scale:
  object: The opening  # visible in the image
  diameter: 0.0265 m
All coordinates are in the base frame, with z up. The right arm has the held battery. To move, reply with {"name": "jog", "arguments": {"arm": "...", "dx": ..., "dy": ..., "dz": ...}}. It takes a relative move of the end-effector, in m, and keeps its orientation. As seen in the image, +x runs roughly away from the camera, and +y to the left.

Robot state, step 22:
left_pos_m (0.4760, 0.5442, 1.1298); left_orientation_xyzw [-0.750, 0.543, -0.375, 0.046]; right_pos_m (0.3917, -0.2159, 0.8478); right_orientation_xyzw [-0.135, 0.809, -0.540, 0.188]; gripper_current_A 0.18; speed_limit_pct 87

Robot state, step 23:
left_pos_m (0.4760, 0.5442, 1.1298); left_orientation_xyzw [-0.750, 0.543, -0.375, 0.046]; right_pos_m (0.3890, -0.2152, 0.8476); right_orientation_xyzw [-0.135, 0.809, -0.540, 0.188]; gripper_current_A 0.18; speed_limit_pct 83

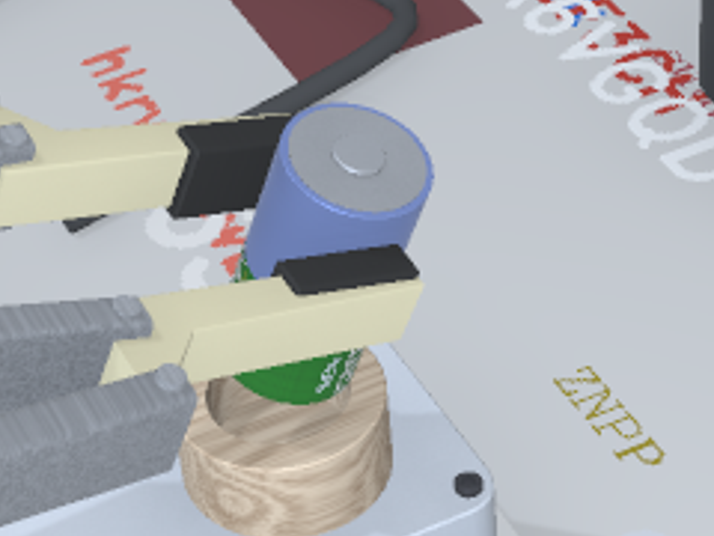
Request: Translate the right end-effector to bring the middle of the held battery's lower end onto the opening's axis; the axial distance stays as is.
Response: {"name": "jog", "arguments": {"arm": "right", "dx": 0.0006, "dy": 0.0023, "dz": 0.0000}}
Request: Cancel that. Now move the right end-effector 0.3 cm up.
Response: {"name": "jog", "arguments": {"arm": "right", "dx": 0.0000, "dy": 0.0000, "dz": 0.0030}}
